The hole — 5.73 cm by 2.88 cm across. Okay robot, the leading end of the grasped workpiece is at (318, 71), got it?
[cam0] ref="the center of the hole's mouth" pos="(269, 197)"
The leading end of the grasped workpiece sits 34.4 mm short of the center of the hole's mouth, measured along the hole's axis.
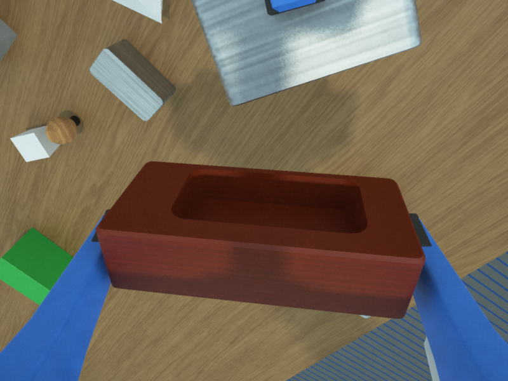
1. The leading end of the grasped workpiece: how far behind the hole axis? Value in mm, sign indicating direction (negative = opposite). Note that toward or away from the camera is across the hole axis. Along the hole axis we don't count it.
+18.3
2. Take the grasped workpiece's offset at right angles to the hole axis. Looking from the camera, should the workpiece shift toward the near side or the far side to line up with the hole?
Near side
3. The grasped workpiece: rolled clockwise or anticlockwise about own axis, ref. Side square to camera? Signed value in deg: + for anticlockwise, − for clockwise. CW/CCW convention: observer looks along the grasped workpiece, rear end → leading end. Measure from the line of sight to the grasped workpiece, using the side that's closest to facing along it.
-1.0
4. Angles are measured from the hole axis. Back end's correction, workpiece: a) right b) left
a
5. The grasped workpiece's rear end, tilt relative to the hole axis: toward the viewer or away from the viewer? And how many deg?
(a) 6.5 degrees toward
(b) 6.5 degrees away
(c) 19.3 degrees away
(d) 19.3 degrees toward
b
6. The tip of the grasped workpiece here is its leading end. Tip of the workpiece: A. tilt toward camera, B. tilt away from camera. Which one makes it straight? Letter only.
B
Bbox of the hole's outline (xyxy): [166, 167, 370, 235]
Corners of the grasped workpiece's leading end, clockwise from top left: (242, 90), (402, 36), (425, 44), (228, 108)
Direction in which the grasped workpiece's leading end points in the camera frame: [0.33, 0.86, 0.39]
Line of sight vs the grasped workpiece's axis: 81.1 degrees
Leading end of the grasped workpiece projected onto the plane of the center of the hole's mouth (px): (308, 170)
